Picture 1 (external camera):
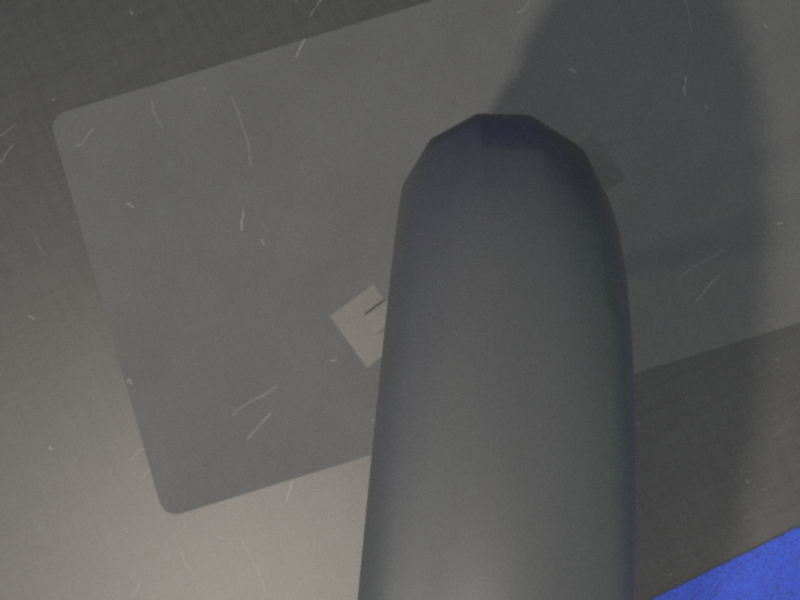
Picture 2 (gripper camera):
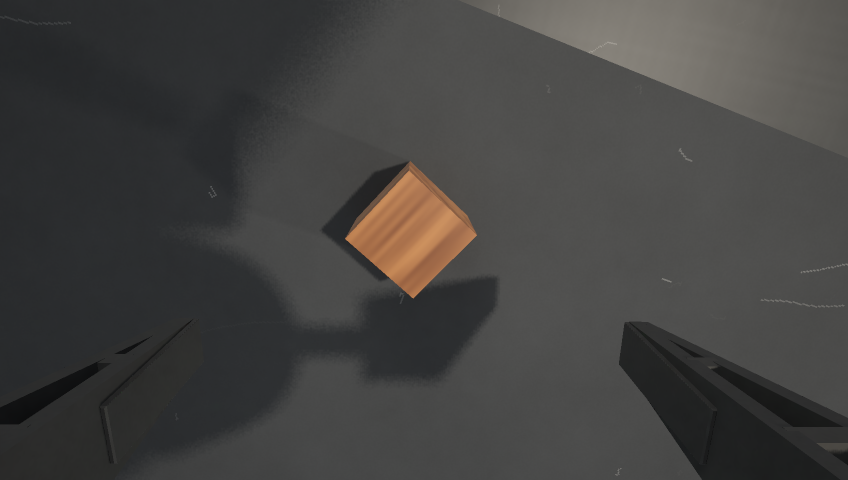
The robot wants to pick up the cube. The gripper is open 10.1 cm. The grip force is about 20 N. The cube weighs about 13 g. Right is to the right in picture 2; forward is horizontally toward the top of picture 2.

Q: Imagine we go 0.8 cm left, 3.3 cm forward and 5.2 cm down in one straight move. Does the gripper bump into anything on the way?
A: No.
